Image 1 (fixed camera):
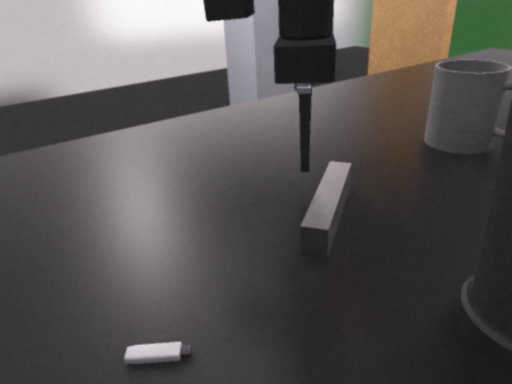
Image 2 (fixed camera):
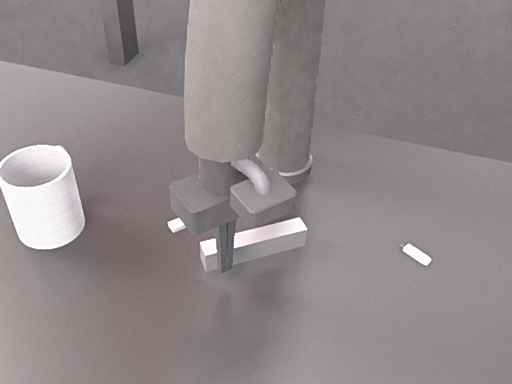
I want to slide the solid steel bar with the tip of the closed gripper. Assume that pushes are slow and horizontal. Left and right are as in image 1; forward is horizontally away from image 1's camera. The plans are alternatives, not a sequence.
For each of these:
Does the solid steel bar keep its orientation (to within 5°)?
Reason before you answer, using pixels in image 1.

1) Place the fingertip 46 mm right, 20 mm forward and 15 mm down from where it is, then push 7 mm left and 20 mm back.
Center of mass: (328, 204)
Path: (341, 172) to (339, 180)
The line of the push goes through the center of mass.
That leaves almost no lever to turn it.
Answer: Yes

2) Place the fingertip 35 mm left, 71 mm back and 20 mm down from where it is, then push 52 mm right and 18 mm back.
Center of mass: (328, 204)
Path: (277, 219) to (332, 227)
Looking along the push, its line passes 26 mm right of the center of mass.
Pushing on the right turns it counterclockwise.
Answer: No

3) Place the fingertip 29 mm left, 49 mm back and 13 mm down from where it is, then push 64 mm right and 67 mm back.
Center of mass: (328, 204)
Path: (282, 202) to (357, 236)
Looking along the push, its line passes 25 mm right of the center of mass.
Pushing on the right turns it counterclockwise.
Answer: No

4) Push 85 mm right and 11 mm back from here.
Center of mass: (328, 204)
Path: (305, 169) to (383, 170)
Looking along the push, its line passes 59 mm left of the center of mass.
Pushing on the left turns it clockwise.
Answer: No

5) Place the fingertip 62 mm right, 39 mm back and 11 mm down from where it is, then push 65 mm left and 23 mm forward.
Center of mass: (328, 204)
Path: (368, 192) to (304, 185)
Looking along the push, its line passes 36 mm right of the center of mass.
Pushing on the right turns it counterclockwise.
Answer: No
